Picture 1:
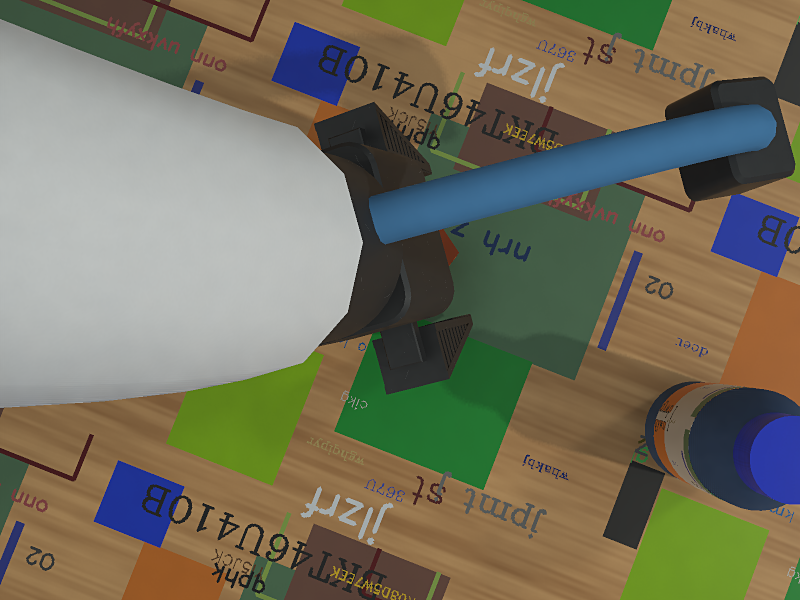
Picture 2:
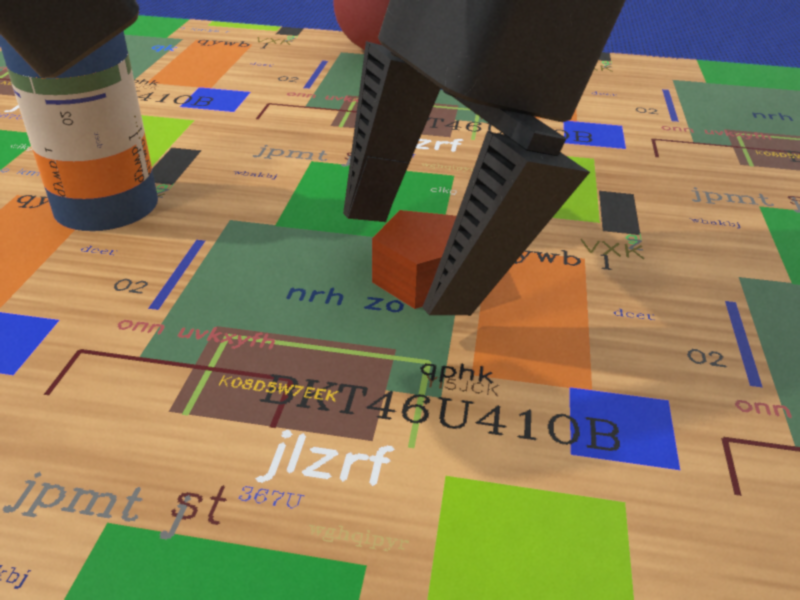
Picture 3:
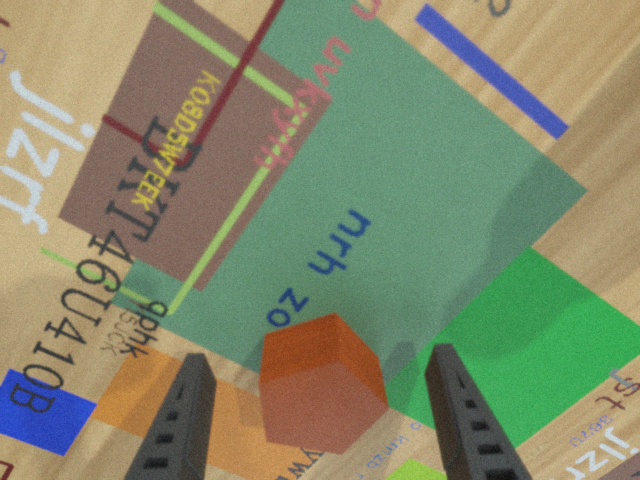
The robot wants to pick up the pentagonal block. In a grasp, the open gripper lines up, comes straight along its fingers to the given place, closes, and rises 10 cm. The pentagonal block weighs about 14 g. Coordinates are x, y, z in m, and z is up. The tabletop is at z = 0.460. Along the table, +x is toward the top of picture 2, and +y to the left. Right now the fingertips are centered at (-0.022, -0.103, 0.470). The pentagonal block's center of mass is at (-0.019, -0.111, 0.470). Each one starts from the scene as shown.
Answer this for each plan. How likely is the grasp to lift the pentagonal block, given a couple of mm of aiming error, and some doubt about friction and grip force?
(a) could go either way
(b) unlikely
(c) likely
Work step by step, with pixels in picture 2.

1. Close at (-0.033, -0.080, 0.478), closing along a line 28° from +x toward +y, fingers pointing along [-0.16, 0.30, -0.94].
Open fingertips: (302, 217) and (375, 308)
Their height above the table: 0.018 m
Way in: clear.
Between the pads: nothing. They close 0.005 m to the side of it.
Answer: b

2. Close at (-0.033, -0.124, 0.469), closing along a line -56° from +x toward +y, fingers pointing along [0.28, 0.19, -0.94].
Open fingertips: (389, 308) and (525, 254)
Their height above the table: 0.009 m
Way in: clear.
The fingers overlap it by 0.009 m from their tips.
Width at the pads: 0.023 m
Once gripped, the pads press on it about 20° from head-on.
Weight: about 14 g
Center of mass: (422, 256)
The pads can hold that.
Answer: c
